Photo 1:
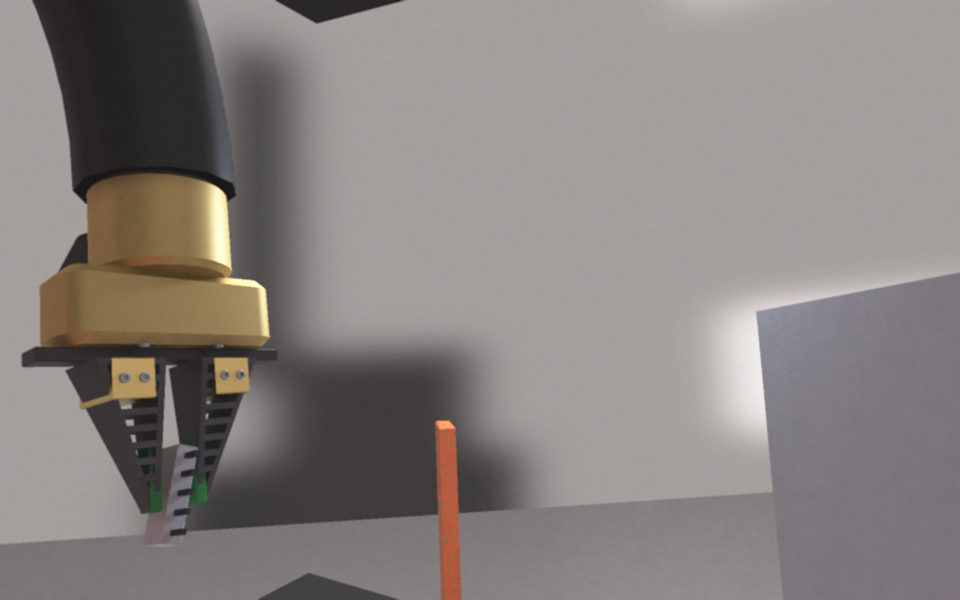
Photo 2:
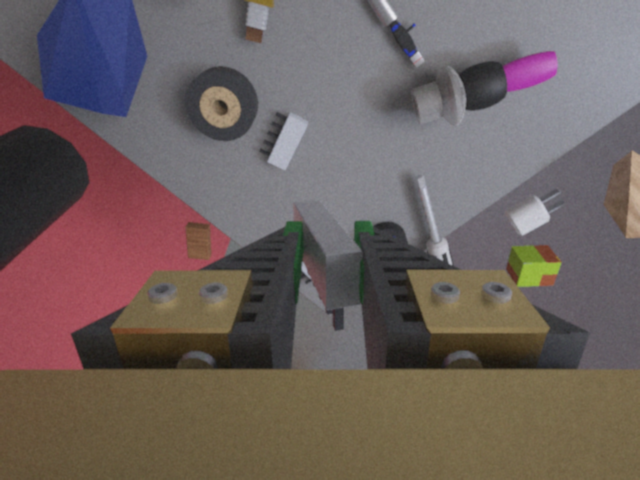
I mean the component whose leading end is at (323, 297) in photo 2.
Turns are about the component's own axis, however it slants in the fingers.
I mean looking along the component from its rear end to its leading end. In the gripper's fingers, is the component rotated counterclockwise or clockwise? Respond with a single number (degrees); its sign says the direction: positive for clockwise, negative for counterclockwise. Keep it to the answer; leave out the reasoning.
-15.3
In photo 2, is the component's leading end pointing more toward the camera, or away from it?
away
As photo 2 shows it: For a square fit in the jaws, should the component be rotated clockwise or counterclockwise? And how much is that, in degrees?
clockwise, 15.3°
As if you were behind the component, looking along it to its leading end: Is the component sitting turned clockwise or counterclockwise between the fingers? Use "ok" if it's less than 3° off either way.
counterclockwise
